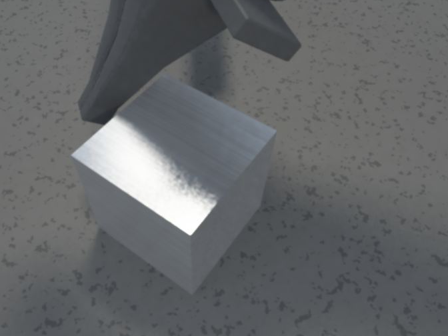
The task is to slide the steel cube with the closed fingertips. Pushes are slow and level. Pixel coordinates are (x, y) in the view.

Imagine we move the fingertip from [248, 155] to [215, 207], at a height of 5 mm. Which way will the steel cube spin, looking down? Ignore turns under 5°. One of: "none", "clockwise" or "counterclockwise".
clockwise
